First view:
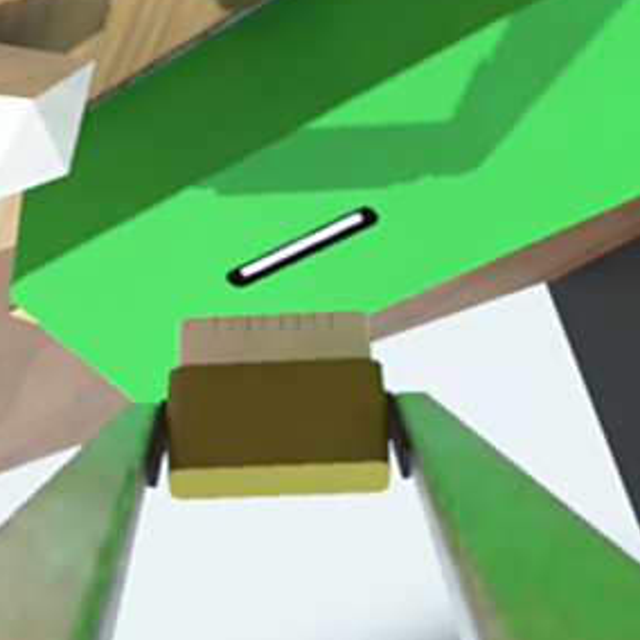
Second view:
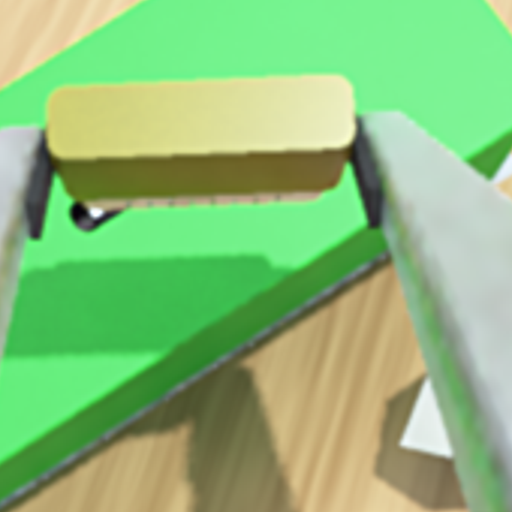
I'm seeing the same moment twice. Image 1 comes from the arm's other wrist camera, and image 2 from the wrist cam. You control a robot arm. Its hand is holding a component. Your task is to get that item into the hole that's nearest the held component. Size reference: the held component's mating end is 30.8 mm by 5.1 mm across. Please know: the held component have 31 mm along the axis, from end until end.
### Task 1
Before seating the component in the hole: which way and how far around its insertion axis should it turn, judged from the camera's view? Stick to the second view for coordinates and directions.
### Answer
counterclockwise 31°
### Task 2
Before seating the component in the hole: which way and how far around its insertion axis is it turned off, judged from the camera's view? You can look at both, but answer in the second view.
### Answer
clockwise 31°
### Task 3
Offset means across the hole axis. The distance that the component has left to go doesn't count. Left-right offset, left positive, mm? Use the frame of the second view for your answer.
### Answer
-6 mm
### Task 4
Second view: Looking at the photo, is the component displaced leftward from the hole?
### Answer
No
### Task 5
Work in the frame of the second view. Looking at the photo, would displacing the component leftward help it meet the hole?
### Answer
Yes
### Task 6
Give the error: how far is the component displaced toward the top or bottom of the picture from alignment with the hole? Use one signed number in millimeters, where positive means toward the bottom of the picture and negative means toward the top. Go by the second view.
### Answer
+10 mm
